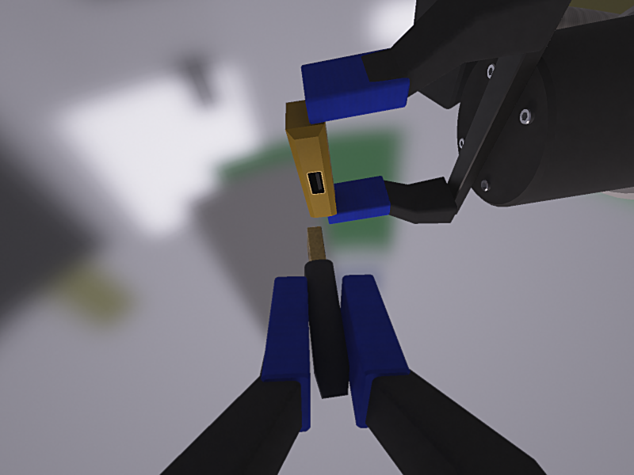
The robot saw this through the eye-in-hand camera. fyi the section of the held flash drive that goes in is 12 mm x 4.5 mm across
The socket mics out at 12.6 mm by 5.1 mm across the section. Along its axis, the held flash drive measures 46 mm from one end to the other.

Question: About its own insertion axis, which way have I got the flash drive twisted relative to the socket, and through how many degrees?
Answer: Clockwise, through 10 degrees.
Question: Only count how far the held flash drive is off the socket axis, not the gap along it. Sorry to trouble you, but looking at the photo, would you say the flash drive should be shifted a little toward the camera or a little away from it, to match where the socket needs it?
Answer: away
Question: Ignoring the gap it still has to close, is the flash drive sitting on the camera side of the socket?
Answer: Yes
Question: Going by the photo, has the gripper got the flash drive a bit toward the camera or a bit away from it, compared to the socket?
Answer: A bit toward the camera, 3 mm.
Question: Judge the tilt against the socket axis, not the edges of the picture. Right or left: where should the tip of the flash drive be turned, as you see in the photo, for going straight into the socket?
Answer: right
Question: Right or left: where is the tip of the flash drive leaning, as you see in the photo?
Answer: left
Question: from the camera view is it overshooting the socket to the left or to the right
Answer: to the left
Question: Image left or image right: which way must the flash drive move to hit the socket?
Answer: Image right
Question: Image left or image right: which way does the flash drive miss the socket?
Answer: Image left
